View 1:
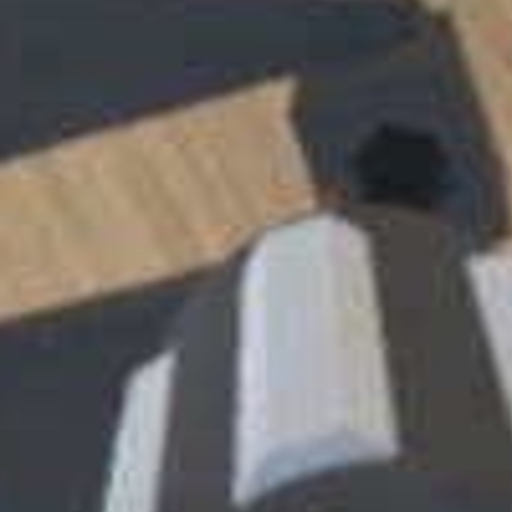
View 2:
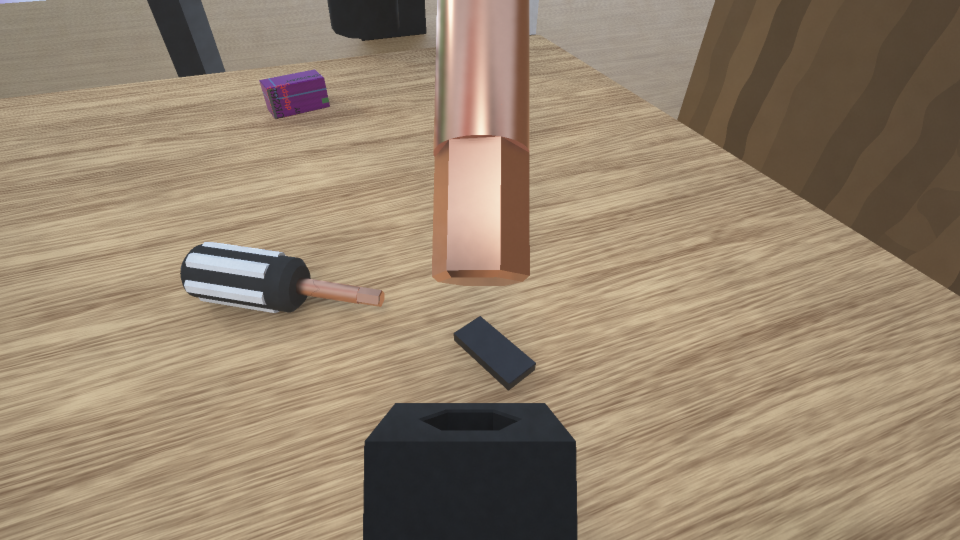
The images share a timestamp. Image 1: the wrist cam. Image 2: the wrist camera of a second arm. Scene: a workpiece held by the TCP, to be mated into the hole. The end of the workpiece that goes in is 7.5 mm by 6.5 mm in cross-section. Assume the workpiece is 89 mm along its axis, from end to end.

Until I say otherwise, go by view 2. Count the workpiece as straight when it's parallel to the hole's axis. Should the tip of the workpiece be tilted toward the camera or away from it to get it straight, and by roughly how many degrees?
Away from the camera, 3°

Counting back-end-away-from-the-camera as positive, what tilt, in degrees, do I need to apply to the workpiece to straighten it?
-3 degrees

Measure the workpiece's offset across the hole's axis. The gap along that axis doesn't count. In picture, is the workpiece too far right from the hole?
Yes

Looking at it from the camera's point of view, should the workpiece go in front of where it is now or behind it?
behind
